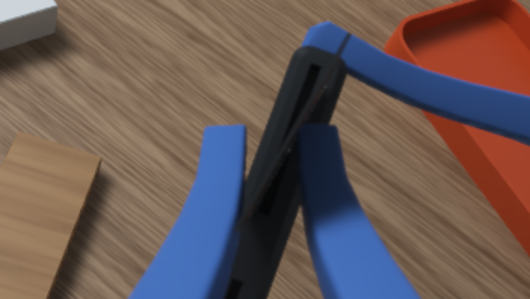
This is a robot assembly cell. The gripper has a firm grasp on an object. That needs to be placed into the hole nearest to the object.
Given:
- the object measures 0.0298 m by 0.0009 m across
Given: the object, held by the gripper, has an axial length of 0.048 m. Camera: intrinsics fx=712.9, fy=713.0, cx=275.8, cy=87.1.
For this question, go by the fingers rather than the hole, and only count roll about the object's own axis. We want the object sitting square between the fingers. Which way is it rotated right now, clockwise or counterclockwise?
Right now it's rotated clockwise, by 31°.
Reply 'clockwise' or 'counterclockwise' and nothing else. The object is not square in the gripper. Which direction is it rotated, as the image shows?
clockwise
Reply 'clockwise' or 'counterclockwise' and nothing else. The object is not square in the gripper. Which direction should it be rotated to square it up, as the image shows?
counterclockwise
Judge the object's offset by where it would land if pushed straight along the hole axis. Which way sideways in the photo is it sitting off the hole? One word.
left
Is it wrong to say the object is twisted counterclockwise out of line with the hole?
Yes
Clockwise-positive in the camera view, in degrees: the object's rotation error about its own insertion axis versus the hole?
10°
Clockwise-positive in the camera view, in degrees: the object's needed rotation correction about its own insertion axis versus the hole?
-10°
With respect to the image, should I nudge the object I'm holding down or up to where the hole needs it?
up
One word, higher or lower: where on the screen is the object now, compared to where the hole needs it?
lower
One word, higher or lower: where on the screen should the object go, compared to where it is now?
higher
